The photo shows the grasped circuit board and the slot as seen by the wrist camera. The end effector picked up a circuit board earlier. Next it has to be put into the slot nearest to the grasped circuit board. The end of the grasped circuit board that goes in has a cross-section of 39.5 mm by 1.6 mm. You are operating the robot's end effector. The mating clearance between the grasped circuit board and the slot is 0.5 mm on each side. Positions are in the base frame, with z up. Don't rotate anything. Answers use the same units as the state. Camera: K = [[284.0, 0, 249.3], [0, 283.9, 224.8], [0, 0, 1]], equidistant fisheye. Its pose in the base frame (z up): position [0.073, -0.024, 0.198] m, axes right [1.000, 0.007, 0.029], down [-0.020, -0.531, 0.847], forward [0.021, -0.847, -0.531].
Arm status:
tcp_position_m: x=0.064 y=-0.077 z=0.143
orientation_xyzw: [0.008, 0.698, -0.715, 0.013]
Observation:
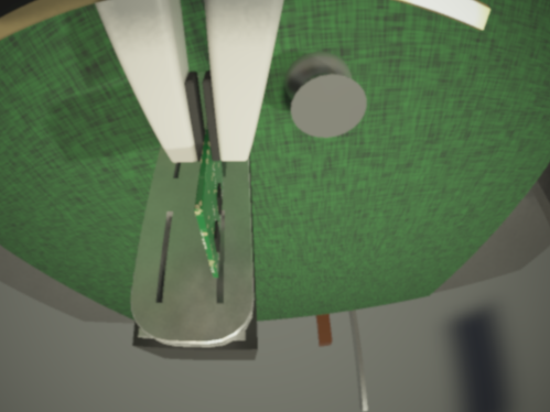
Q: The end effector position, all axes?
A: x=0.064 y=-0.077 z=0.143

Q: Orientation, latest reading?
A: [0.008, 0.698, -0.715, 0.013]

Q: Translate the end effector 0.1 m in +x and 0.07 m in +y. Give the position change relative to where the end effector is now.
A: x=0.100 y=0.070 z=0.000

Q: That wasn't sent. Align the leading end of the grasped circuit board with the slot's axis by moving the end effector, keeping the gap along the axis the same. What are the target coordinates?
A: x=0.064 y=-0.077 z=0.150
